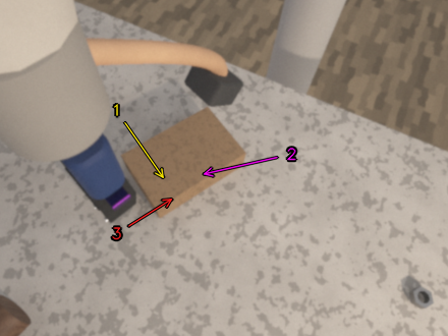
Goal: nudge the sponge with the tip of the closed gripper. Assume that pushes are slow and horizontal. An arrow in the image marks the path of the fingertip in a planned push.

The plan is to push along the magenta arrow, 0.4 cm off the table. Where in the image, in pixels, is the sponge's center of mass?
(184, 160)

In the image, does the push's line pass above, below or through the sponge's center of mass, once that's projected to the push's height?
Below it

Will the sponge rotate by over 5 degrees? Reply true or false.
true
